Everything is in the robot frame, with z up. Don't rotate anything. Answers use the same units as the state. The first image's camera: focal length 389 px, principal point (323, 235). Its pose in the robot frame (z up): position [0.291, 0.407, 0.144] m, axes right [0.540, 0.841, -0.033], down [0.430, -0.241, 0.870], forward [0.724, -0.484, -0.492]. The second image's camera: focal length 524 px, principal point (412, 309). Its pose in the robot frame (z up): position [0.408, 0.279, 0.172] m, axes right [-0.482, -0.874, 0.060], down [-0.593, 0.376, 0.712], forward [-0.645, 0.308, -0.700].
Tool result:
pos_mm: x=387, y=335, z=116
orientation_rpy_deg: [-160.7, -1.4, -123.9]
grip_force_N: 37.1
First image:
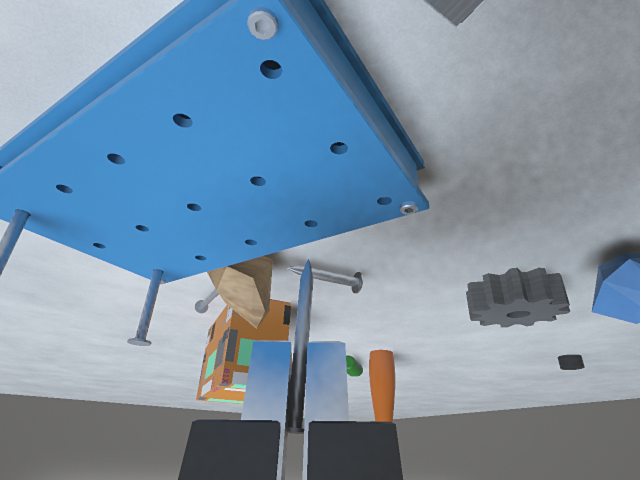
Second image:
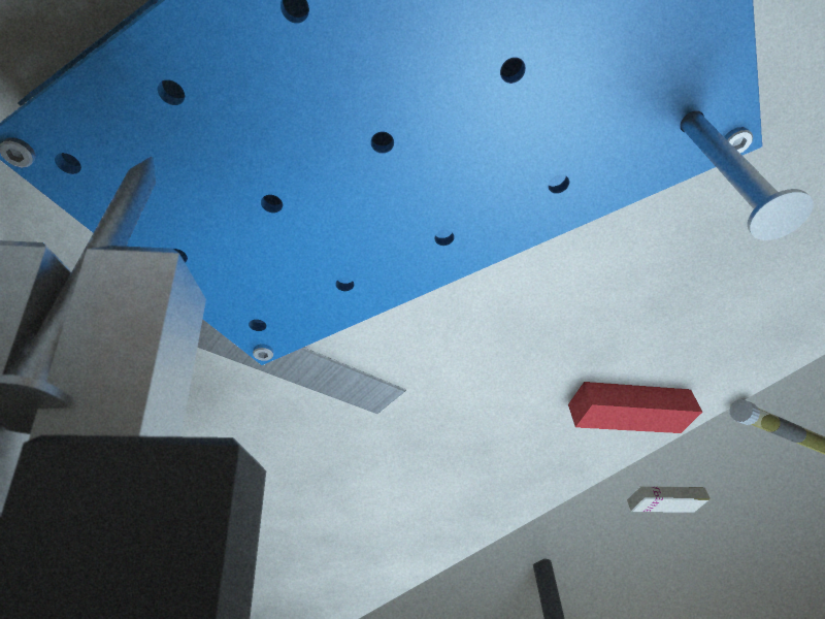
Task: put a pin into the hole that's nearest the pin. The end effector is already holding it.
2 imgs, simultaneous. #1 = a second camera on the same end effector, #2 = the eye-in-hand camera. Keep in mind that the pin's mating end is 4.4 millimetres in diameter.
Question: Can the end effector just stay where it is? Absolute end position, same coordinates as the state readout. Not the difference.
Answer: x=387, y=335, z=116
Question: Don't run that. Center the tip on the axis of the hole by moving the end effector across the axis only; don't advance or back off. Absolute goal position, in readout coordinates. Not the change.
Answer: x=391, y=333, z=116
